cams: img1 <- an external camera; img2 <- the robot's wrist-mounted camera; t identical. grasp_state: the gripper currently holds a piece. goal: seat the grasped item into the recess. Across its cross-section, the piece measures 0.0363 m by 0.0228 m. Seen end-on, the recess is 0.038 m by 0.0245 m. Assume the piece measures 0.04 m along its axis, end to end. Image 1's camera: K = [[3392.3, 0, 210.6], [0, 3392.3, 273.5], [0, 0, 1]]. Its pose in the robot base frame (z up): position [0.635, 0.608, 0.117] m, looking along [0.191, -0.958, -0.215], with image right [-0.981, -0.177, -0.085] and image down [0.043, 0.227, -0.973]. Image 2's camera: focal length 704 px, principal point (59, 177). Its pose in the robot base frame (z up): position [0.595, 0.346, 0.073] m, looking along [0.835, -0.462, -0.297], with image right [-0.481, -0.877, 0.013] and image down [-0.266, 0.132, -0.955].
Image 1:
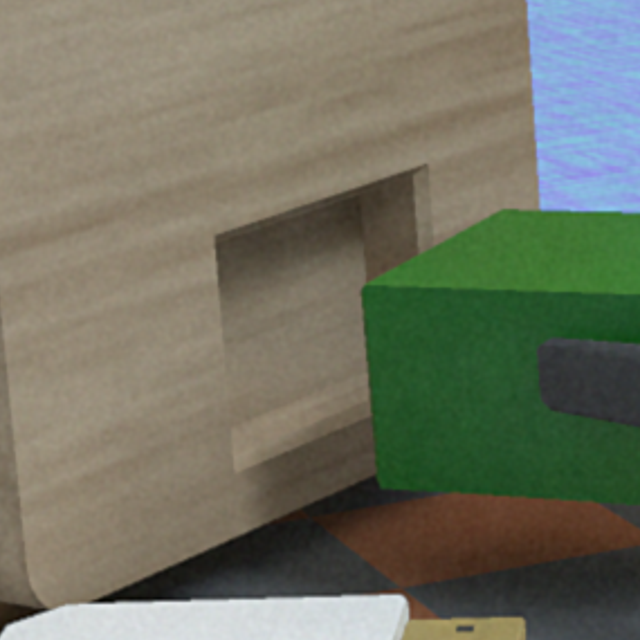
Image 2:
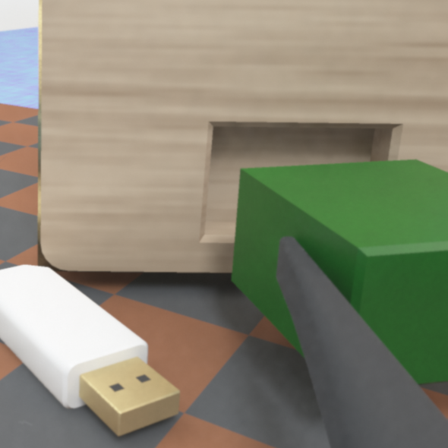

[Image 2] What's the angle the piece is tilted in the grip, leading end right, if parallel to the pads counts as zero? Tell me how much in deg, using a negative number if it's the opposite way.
-10

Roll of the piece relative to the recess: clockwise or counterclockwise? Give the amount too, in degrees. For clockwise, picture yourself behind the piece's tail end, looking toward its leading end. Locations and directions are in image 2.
Counterclockwise, 1 degree

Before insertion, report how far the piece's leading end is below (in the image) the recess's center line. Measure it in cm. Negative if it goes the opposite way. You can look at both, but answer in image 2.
0.2

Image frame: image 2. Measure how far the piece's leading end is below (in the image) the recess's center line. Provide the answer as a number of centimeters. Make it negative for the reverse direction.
0.2

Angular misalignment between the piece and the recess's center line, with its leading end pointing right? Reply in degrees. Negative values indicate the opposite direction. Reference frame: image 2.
-10

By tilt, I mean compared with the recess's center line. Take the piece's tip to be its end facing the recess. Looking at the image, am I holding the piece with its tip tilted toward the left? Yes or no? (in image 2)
Yes
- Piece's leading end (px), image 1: (436, 343)
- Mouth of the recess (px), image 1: (334, 313)
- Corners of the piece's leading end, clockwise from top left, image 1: (360, 290), (492, 218), (505, 391), (376, 477)
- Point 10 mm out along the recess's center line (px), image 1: (404, 320)
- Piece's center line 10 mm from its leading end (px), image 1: (517, 347)
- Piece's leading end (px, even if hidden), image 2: (321, 218)
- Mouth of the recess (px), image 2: (298, 184)
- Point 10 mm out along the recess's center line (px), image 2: (314, 200)
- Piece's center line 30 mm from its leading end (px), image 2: (421, 284)
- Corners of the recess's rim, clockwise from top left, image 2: (214, 127), (395, 130), (378, 238), (205, 236)
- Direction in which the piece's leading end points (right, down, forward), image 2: [-0.17, -0.29, 0.94]
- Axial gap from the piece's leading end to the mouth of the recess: 1.4 cm
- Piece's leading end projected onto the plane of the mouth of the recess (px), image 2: (297, 195)
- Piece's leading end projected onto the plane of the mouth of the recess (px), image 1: (336, 333)

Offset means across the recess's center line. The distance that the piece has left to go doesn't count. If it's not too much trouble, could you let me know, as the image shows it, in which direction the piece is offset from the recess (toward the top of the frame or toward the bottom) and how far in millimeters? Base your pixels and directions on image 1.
Toward the bottom of the frame, 2 mm

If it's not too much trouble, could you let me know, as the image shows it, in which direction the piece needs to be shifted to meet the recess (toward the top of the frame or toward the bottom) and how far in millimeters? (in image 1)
Toward the top of the frame, 2 mm
